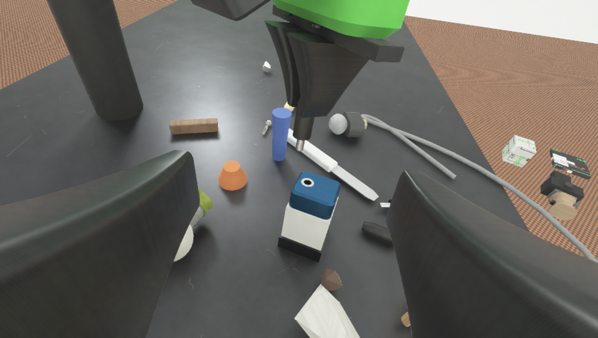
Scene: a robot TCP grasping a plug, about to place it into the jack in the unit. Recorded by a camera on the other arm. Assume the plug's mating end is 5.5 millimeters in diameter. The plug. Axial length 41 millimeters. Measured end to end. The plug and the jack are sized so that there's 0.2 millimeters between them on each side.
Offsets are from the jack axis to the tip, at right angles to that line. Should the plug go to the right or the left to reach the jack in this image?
The right

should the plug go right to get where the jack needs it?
yes

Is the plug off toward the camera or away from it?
away
